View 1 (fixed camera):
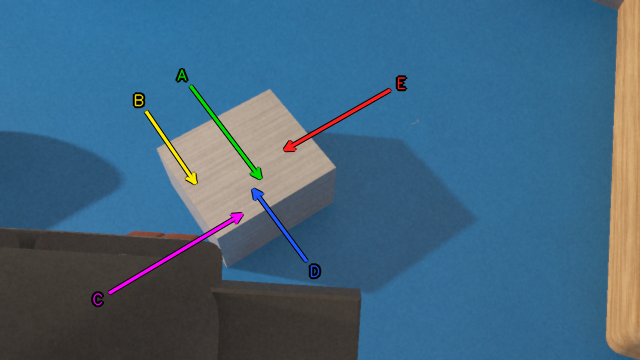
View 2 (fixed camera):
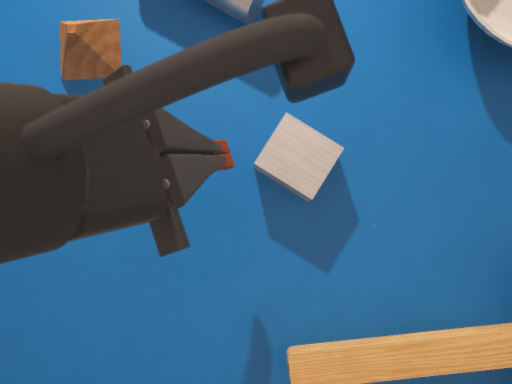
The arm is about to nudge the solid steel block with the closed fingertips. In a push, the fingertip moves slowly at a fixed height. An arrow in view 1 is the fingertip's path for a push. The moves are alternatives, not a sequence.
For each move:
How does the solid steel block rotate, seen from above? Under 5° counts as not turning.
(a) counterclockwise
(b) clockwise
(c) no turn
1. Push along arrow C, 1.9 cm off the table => a
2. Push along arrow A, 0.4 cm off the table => b
